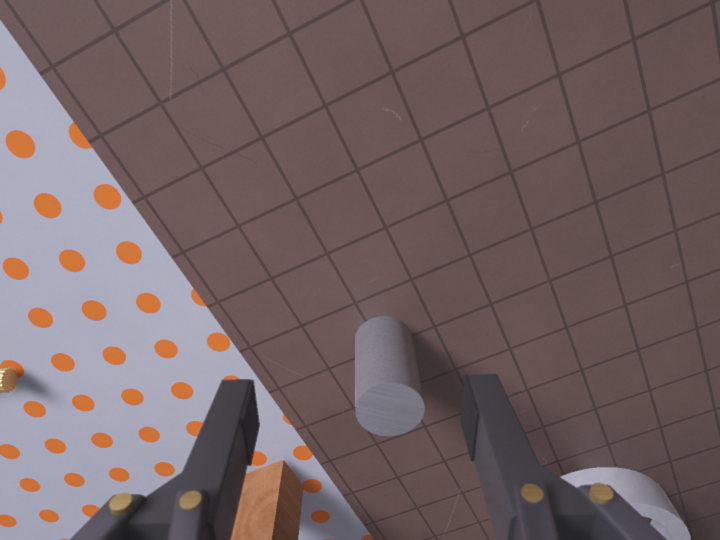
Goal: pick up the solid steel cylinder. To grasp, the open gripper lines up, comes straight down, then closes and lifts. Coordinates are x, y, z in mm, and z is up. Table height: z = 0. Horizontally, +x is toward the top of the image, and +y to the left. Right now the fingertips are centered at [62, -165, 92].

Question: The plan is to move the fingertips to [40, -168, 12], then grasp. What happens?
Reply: A finger catches its edge, and pushes it aside.

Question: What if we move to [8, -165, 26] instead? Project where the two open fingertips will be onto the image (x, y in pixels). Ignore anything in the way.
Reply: [290, 396] and [425, 393]

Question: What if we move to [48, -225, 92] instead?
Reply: [452, 436] and [647, 432]
